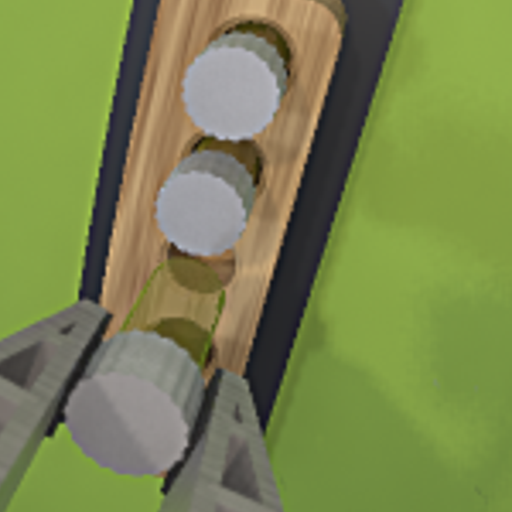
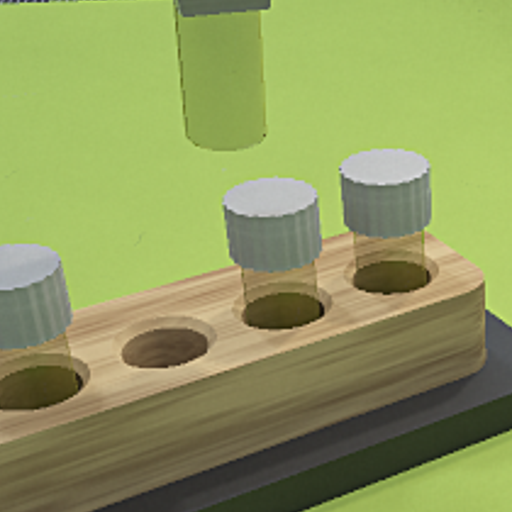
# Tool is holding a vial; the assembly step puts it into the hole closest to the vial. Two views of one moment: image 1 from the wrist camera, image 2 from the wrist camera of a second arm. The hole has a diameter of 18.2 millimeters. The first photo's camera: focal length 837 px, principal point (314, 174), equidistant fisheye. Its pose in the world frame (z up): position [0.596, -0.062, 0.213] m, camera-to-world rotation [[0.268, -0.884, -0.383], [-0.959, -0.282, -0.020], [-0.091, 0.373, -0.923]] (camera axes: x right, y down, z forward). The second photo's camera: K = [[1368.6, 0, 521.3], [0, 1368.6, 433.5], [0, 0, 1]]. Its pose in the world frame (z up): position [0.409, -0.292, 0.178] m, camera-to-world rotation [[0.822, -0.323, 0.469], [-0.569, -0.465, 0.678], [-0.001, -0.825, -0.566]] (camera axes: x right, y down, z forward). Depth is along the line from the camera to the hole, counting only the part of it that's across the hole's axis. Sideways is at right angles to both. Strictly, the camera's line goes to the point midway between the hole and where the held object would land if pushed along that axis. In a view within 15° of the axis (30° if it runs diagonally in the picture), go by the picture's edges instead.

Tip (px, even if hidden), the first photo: (187, 291)
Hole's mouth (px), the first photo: (199, 266)
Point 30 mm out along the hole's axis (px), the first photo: (170, 329)
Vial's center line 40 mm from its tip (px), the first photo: (135, 405)
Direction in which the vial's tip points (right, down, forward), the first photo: [0.07, -0.32, 0.94]
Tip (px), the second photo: (226, 137)
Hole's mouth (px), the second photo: (163, 341)
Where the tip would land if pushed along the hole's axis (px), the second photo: (250, 321)
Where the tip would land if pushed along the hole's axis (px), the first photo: (226, 205)
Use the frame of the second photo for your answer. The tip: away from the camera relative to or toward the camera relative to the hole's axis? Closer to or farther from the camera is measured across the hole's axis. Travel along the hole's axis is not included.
Away
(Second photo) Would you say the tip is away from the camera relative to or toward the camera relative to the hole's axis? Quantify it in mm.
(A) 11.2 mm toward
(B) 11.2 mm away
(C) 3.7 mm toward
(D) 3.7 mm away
D
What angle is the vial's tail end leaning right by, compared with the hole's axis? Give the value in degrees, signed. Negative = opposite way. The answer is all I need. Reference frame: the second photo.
+3
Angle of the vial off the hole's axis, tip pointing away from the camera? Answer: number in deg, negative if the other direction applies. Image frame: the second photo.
-1
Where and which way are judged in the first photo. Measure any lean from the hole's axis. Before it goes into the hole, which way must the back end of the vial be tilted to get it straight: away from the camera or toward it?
The back end must be tilted 3° away from the camera.
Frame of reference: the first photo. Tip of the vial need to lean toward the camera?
Yes
